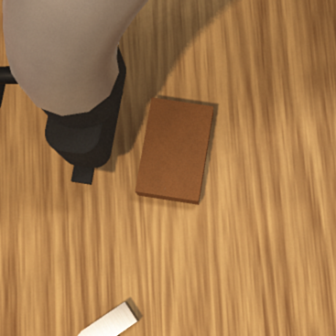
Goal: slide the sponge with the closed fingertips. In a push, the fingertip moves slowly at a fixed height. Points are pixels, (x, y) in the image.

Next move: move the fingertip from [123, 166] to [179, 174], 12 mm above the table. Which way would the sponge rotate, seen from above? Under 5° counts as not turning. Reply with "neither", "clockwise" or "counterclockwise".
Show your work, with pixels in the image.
In the image, it goes mostly right.
The center of mass is at [175, 151].
The push's line passes below the center of mass.
Pushing right, below the center of mass, turns it counterclockwise.
Answer: counterclockwise
